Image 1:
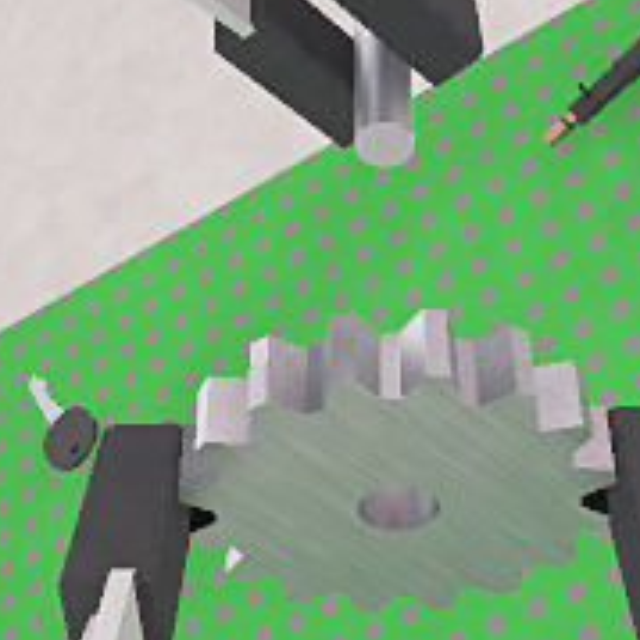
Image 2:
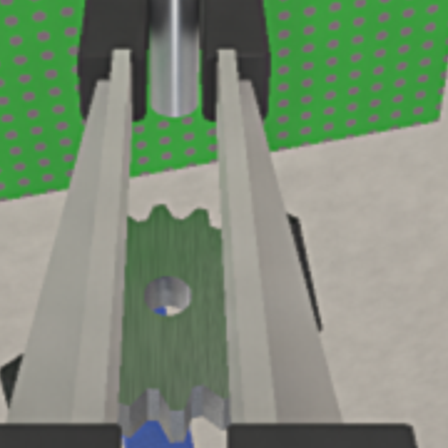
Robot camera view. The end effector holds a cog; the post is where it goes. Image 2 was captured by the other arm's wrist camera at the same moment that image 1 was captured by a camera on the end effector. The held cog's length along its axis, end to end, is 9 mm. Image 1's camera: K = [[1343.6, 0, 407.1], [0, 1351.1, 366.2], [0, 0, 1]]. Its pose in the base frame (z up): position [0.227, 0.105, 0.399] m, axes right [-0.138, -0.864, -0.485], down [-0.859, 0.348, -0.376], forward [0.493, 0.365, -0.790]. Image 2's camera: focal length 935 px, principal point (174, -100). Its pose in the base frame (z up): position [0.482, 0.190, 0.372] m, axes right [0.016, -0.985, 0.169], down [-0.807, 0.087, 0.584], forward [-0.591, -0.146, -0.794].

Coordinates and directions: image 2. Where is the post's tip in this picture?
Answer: (174, 101)

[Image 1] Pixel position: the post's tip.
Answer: (384, 145)

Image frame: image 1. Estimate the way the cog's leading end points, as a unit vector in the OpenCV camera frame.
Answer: [-0.03, -0.79, 0.62]

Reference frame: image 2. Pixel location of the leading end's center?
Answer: (167, 295)

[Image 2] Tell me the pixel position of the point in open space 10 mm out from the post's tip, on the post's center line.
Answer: (174, 145)

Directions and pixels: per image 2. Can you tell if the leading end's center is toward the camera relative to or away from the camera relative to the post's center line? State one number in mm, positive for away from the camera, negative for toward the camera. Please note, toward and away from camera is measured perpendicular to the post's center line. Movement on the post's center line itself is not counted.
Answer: 2.8

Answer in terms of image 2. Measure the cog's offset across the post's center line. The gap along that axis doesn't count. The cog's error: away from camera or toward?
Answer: Away from the camera.

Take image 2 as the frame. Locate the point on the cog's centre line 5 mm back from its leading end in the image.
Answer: (167, 312)

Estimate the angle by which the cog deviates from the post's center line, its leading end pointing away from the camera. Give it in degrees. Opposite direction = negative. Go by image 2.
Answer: -1.0

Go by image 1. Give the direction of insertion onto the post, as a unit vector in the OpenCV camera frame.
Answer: [-0.03, -0.78, 0.63]

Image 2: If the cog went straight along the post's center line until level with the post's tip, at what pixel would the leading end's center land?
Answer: (166, 92)

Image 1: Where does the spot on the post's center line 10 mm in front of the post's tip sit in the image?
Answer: (385, 192)

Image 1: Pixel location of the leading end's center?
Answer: (396, 446)

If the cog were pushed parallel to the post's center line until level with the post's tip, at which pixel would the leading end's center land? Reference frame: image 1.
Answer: (389, 160)

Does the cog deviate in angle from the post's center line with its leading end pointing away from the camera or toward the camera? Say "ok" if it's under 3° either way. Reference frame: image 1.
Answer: ok

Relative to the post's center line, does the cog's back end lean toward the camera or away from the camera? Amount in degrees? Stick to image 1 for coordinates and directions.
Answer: Away, 1.0°
